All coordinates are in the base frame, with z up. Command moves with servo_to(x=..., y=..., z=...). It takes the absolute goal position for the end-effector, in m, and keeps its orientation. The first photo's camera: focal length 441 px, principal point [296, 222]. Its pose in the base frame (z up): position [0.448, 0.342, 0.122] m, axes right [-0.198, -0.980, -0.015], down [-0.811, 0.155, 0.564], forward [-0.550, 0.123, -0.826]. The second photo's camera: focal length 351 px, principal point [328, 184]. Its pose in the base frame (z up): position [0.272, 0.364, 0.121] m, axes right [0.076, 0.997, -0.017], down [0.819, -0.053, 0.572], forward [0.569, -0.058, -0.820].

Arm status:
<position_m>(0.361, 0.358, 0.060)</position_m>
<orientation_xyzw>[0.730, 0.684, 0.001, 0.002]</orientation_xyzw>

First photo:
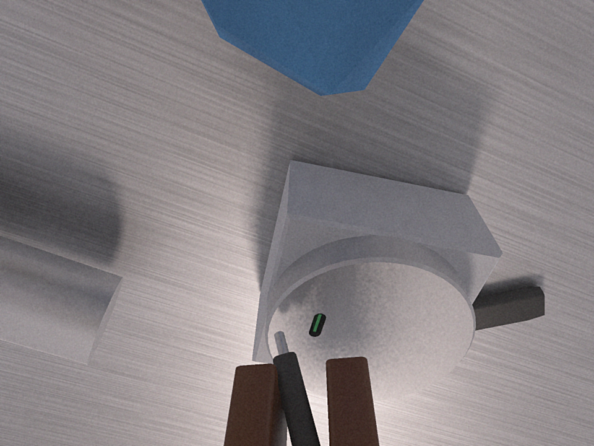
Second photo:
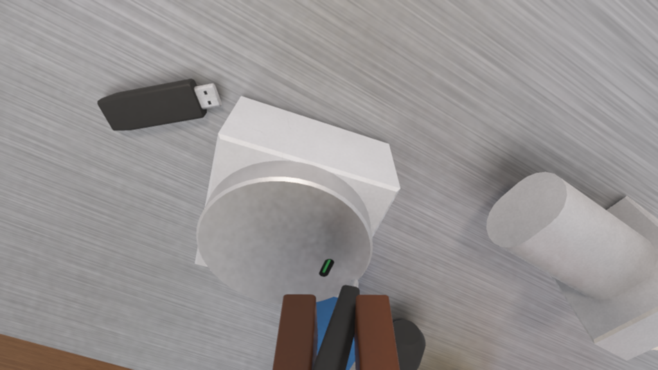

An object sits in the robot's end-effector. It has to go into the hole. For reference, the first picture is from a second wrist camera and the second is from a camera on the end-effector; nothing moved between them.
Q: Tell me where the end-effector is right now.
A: (0.361, 0.358, 0.060)
